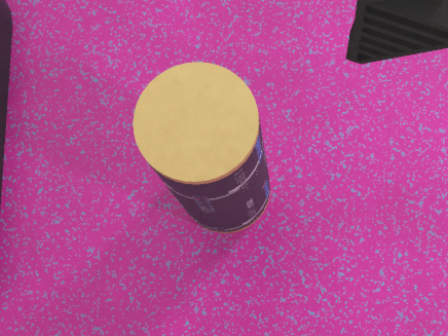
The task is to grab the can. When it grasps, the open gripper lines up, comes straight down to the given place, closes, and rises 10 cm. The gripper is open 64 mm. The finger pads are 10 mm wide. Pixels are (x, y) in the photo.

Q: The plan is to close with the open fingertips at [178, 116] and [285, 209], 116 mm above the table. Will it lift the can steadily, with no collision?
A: No.
